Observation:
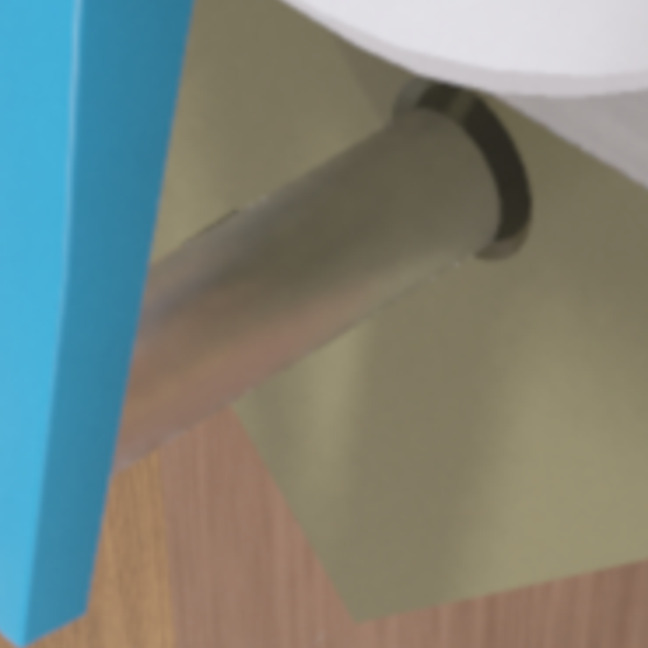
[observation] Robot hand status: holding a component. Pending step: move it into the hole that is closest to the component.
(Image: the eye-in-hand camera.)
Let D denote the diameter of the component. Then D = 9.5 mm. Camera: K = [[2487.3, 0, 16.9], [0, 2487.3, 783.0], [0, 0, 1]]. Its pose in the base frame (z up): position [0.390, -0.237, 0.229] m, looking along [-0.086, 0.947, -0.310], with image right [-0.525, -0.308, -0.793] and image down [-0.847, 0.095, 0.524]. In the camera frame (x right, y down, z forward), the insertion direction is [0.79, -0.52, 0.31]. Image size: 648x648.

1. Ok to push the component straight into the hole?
Yes. It's lined up and straight, so push it straight in.

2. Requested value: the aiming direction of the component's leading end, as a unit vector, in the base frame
[0.00, 0.00, -1.00]

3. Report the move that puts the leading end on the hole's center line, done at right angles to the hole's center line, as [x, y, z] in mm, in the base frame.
[0.2, -0.2, 0.0]

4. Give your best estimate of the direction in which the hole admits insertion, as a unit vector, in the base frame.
[0.00, 0.00, -1.00]
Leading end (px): (445, 181)
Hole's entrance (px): (460, 168)
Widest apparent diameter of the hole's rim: 173 px
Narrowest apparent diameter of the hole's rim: 99 px
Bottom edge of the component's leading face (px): (482, 248)
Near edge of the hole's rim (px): (504, 142)
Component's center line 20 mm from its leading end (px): (193, 332)
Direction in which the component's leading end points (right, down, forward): [0.80, -0.52, 0.31]
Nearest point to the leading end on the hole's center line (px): (445, 178)
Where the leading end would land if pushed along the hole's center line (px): (460, 172)
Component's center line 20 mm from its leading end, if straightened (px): (194, 333)
